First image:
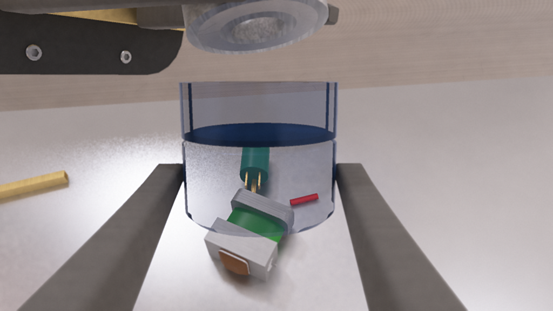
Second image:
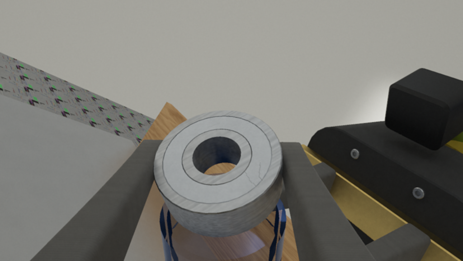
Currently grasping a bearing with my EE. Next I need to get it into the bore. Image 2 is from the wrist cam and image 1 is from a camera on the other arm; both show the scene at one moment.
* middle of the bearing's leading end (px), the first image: (258, 29)
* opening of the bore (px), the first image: (259, 82)
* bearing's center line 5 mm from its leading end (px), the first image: (255, 9)
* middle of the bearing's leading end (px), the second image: (222, 180)
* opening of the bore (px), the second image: (223, 212)
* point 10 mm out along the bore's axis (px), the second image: (223, 187)
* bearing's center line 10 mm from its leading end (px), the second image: (217, 160)
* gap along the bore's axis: 12.8 mm
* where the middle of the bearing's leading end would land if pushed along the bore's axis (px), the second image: (223, 212)
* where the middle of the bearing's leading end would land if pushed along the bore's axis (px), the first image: (258, 81)

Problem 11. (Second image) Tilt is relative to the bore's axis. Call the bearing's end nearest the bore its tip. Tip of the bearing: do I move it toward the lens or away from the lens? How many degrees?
Toward the lens, 16°

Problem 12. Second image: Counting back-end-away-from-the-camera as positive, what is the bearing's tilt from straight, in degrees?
-16 degrees

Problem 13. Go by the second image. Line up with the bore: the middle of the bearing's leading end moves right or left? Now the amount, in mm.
0.0 mm

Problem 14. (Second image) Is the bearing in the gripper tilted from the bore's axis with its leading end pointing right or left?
right

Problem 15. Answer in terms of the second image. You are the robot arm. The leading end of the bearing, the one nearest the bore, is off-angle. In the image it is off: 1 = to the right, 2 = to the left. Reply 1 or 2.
1

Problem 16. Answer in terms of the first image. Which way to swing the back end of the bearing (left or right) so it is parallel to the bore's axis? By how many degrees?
9 deg right

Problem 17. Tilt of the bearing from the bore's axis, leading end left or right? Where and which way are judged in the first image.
right
